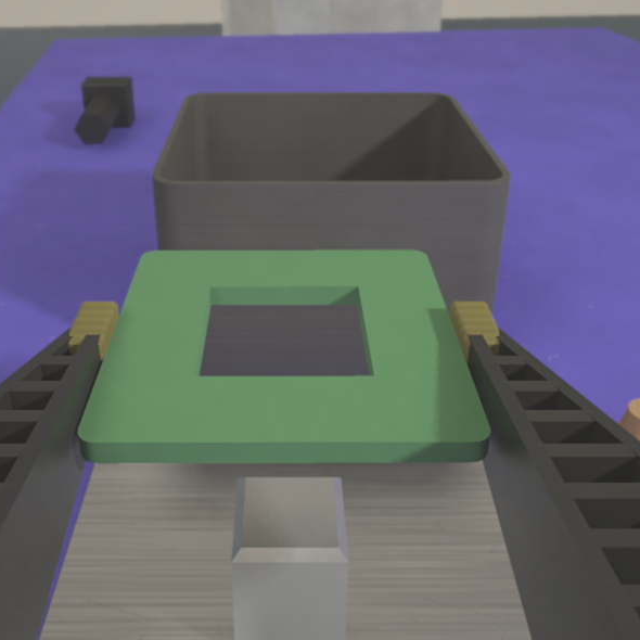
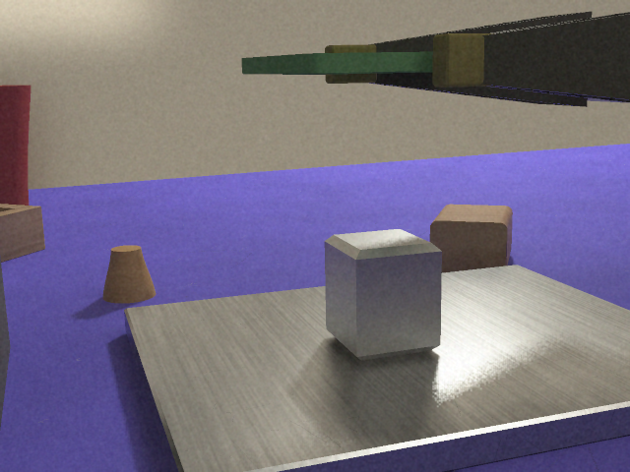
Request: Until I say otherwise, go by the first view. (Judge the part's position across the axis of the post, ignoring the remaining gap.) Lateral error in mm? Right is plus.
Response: -1.2 mm

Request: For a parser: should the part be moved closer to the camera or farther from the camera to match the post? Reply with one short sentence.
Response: It should be moved farther from the camera.

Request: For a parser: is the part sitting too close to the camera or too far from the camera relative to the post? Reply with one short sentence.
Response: It is too close to the camera.

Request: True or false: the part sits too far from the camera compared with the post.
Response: False
